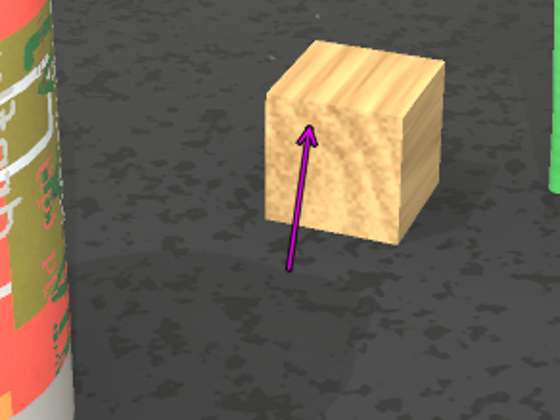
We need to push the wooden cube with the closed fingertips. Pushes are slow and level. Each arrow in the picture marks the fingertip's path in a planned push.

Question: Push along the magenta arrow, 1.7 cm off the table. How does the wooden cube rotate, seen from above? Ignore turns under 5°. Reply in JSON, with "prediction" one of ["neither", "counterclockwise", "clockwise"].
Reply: {"prediction": "clockwise"}
